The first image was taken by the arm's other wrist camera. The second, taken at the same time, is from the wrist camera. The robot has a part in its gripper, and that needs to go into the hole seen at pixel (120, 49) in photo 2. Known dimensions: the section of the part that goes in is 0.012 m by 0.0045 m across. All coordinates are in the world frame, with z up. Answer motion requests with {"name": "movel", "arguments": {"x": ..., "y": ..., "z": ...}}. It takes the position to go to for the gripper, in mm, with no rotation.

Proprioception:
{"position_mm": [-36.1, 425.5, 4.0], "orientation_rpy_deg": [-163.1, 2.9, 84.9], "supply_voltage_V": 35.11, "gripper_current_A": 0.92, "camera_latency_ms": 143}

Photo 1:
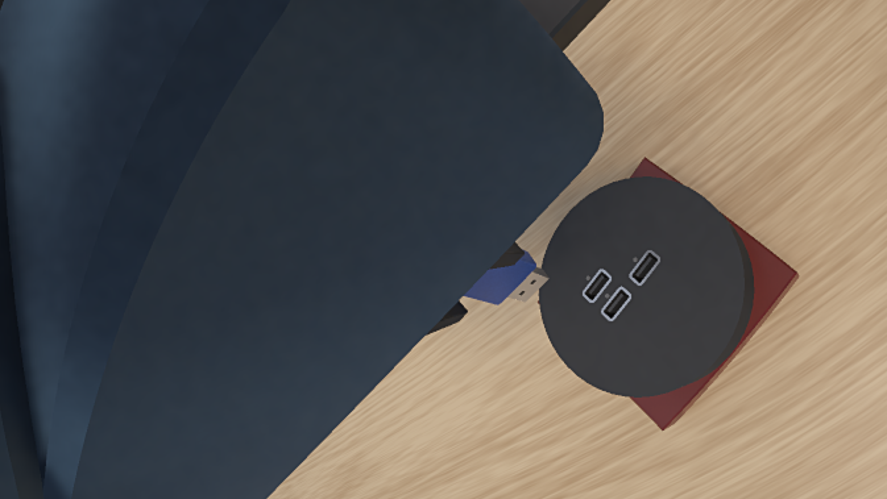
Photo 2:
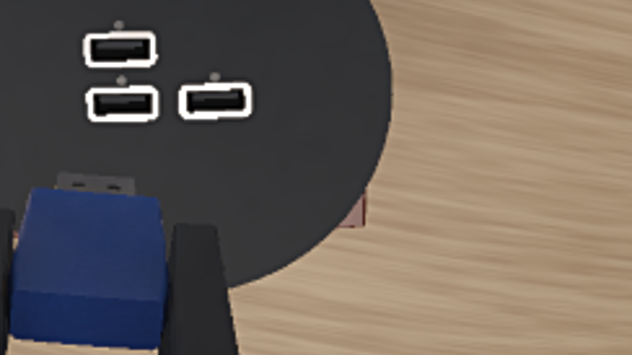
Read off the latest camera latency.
143 ms

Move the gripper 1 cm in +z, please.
{"name": "movel", "arguments": {"x": -36.1, "y": 425.5, "z": 14.0}}
